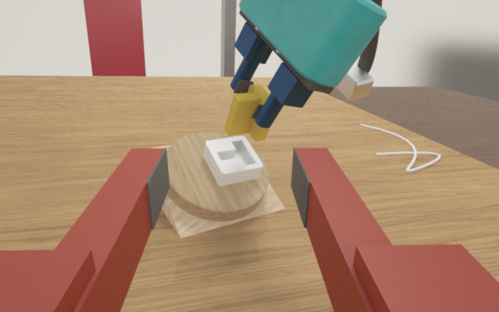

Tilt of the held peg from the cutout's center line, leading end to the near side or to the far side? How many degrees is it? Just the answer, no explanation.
0 deg
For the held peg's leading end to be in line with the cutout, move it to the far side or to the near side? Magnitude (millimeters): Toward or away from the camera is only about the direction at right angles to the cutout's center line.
0 mm
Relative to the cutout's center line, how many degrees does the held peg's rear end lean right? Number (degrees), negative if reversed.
0
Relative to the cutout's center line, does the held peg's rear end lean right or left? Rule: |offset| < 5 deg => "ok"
ok
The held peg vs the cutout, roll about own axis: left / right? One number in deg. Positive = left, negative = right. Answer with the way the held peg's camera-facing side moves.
0
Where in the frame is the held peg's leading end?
[241, 131]
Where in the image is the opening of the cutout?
[234, 153]
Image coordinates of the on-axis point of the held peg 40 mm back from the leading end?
[253, 97]
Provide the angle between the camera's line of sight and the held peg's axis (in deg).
52 deg
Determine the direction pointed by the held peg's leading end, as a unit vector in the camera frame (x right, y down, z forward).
[-0.27, 0.70, 0.67]
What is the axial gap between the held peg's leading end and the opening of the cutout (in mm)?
31 mm
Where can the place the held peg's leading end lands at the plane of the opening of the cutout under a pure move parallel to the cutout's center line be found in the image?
[234, 153]
